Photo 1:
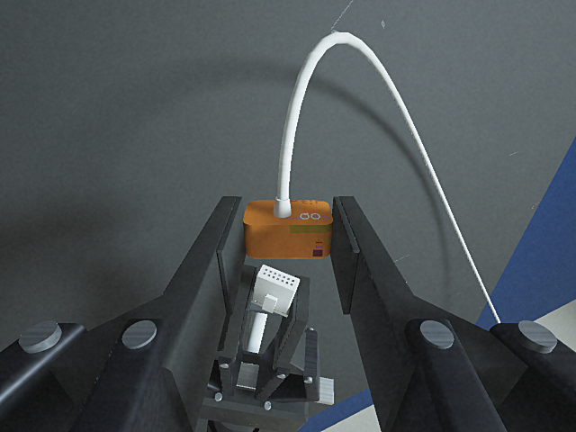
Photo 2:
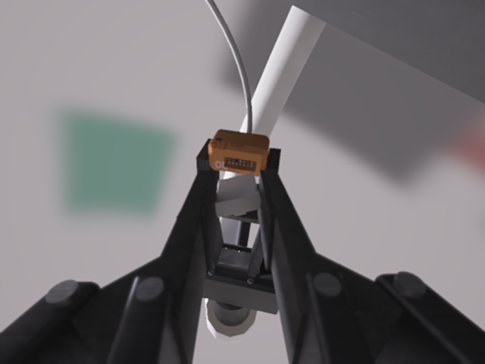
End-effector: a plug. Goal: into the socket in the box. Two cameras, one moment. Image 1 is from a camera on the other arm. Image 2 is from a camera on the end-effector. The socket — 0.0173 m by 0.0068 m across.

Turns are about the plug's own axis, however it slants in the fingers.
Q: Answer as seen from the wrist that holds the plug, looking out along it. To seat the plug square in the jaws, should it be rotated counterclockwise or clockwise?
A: clockwise
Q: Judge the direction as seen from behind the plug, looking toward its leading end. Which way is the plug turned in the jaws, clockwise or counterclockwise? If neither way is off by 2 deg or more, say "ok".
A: counterclockwise
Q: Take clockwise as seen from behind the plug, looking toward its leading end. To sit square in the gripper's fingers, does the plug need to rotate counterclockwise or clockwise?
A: clockwise
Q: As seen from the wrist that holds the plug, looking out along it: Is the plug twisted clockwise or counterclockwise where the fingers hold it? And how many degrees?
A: counterclockwise, 13 deg
